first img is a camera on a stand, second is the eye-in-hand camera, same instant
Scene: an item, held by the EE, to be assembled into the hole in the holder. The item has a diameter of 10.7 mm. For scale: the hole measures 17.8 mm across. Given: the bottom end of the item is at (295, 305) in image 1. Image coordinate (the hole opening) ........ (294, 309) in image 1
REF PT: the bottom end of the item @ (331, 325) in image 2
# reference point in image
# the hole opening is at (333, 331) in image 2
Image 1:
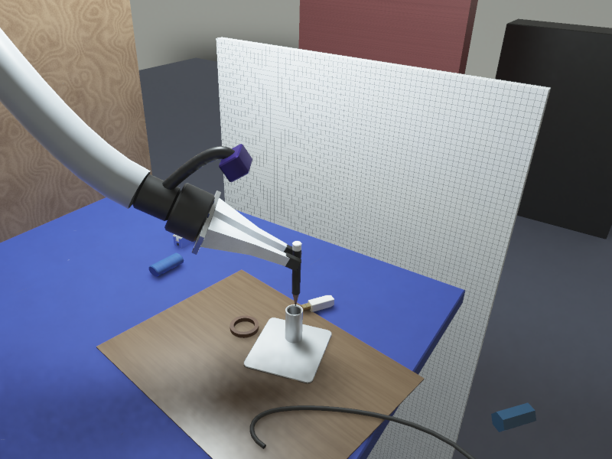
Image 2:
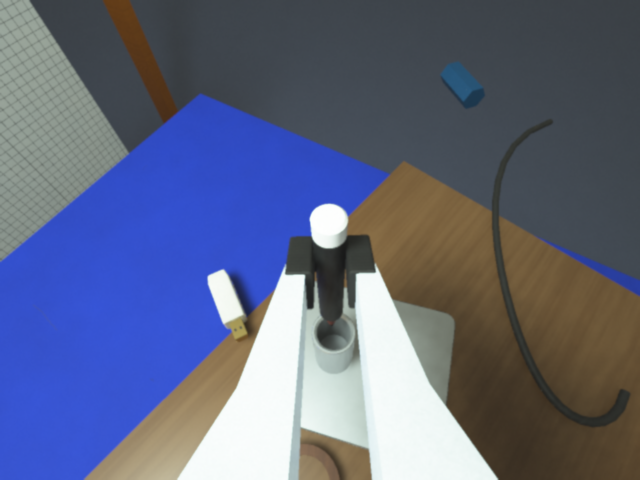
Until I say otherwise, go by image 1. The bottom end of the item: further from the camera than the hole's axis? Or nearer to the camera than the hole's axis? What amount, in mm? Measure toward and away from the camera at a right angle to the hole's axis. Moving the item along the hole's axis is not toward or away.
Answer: 0.9 mm further
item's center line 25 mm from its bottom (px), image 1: (295, 289)
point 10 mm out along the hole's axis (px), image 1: (294, 303)
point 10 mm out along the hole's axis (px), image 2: (333, 325)
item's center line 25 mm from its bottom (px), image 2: (331, 306)
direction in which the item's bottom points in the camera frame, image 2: [0.01, 0.52, 0.85]
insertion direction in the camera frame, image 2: [0.01, 0.52, 0.85]
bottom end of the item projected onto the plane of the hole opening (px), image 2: (331, 329)
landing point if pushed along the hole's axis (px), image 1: (295, 309)
